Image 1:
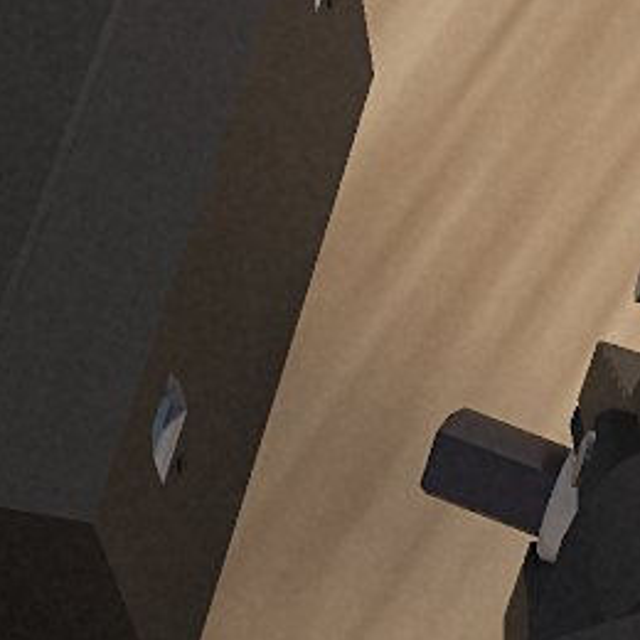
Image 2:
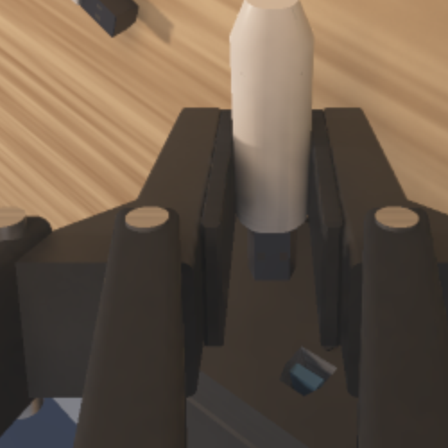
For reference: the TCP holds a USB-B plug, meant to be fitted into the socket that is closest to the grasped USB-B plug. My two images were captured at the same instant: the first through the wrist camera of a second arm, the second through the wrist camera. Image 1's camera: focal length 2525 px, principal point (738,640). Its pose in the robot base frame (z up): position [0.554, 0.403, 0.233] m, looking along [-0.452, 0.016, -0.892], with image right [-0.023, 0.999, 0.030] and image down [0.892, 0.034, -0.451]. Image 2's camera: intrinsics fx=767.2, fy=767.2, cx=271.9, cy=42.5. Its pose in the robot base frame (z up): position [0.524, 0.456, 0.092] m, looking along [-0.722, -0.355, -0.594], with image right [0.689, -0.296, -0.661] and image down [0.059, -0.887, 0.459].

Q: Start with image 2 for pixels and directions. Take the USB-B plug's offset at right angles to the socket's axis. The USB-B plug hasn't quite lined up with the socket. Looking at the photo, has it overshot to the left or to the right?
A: It has overshot to the left.

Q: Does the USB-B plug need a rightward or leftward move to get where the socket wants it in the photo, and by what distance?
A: Rightward, 1 mm

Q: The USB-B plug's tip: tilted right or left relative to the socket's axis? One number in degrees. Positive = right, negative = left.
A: -10

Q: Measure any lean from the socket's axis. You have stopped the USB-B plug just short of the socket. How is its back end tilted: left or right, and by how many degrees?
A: Right, 10°

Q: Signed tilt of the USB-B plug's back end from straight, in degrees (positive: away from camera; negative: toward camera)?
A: -6°

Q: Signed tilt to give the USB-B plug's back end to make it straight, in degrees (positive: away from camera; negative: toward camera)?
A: +6°
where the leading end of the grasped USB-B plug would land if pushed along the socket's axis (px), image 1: (175,407)
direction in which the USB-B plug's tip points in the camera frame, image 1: [-0.93, -0.36, 0.07]
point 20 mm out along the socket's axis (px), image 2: (285,292)
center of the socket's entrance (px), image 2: (305,372)
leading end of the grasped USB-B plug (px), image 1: (438,451)
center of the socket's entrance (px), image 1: (168,424)
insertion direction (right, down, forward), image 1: [-0.98, -0.17, 0.05]
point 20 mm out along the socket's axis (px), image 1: (380,459)
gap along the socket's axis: 25 mm

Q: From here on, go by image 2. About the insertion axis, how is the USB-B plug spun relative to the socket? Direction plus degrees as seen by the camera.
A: CCW 42°

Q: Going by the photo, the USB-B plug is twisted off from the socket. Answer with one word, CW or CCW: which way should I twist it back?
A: CW
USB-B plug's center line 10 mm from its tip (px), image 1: (538,490)
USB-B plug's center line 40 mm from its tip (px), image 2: (272,63)
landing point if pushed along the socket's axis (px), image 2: (298,365)

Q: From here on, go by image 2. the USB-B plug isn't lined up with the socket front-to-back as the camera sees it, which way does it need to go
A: forward, toward the camera
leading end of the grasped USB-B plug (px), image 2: (272,263)
